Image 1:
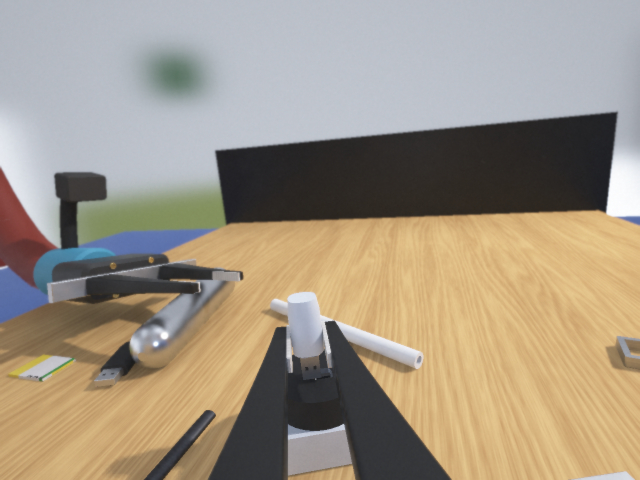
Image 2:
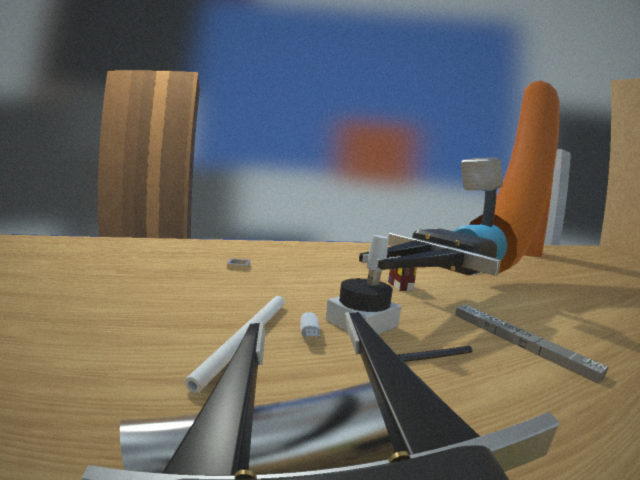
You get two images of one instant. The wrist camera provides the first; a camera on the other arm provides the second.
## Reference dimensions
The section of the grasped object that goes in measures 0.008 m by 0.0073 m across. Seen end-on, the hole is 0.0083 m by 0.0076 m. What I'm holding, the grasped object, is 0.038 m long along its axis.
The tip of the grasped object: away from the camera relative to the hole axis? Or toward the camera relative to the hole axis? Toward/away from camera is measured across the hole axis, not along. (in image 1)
Toward
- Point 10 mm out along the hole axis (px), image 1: [321, 353]
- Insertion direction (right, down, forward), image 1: [0.08, 0.97, 0.24]
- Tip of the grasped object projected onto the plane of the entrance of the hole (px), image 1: [312, 377]
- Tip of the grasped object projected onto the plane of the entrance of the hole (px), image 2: [372, 286]
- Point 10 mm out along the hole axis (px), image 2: [367, 272]
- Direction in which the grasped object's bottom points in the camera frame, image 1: [0.11, 0.95, 0.29]
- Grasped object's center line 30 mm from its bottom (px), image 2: [378, 246]
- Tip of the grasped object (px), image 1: [311, 373]
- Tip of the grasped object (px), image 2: [372, 284]
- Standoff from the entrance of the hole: 2 mm

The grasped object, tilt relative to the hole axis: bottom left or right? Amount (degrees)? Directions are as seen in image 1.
Right, 1°

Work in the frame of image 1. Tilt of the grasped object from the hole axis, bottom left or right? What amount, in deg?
Right, 1°
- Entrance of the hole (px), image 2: [365, 284]
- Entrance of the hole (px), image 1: [323, 373]

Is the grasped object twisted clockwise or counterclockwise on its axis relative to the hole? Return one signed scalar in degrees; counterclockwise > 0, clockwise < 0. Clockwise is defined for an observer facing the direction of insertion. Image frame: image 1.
-3

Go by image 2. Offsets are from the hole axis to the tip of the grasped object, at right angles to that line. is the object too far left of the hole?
no

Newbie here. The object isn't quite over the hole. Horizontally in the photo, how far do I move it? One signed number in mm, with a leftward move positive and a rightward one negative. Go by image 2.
+5 mm
